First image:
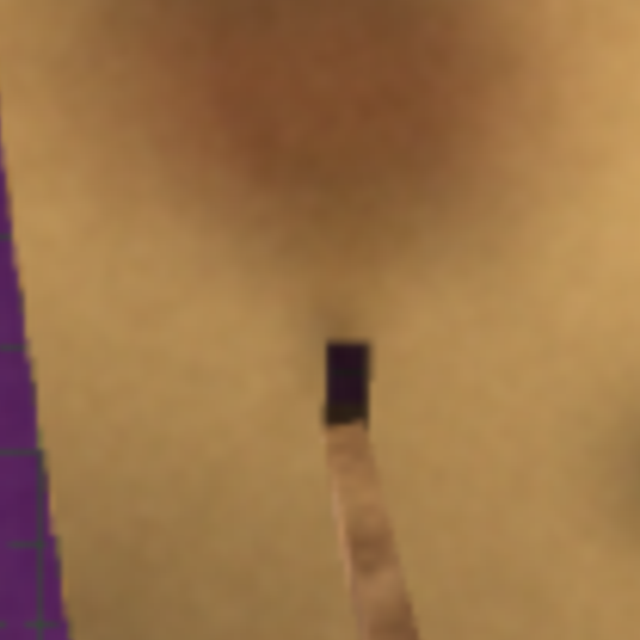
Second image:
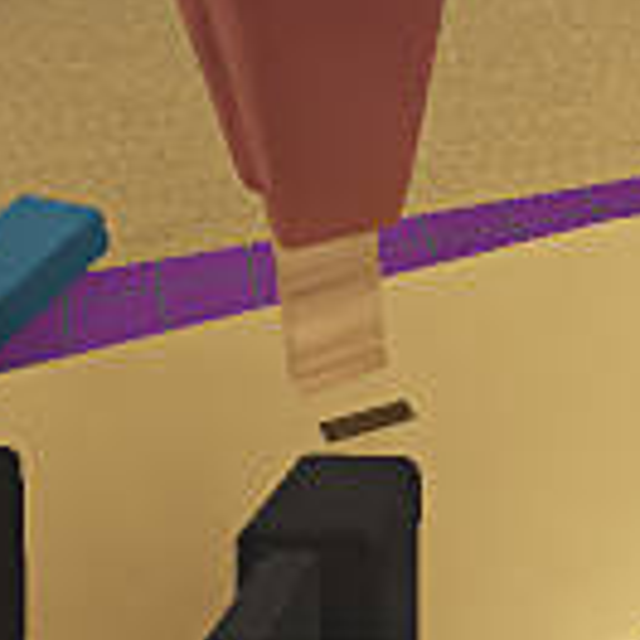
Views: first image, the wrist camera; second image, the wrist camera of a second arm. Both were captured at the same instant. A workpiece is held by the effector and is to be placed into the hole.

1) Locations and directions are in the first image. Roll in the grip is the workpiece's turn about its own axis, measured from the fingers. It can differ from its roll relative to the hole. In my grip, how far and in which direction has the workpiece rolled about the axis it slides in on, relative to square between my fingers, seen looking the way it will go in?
6° counterclockwise

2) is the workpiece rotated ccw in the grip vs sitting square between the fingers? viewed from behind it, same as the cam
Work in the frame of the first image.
yes

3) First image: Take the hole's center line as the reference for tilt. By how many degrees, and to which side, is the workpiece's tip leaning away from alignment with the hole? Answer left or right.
6 degrees, left

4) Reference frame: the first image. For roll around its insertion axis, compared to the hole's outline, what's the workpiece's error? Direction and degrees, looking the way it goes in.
Counterclockwise 6°

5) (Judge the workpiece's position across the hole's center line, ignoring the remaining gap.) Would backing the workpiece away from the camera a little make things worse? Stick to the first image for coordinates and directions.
Yes

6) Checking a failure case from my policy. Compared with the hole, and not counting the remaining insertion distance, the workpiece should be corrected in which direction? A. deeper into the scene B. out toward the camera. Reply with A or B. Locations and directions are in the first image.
B

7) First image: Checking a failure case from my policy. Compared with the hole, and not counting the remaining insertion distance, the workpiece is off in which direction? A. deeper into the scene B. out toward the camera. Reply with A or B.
A
